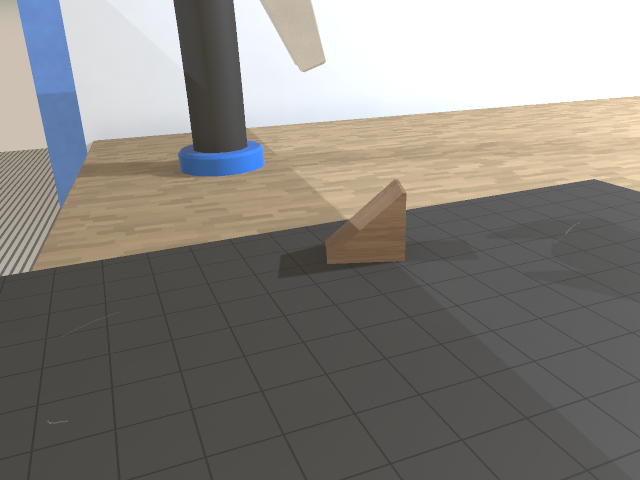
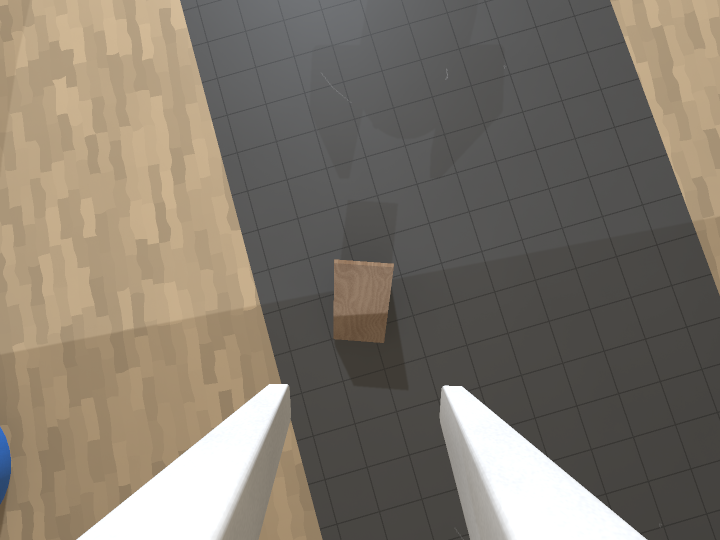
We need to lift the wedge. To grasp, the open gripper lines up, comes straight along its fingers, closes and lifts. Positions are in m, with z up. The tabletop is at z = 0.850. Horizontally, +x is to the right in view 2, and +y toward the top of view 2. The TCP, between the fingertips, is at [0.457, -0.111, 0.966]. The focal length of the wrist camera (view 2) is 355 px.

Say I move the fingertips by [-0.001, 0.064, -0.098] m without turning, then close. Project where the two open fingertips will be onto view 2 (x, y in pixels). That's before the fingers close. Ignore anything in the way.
[324, 248] and [404, 249]

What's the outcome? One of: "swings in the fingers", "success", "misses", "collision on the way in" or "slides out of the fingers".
success

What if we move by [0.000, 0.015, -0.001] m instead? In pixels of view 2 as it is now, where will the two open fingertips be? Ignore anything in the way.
[291, 353] and [439, 354]

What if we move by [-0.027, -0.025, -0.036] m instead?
[244, 434] and [359, 436]

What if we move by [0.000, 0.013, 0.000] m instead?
[290, 360] and [439, 362]
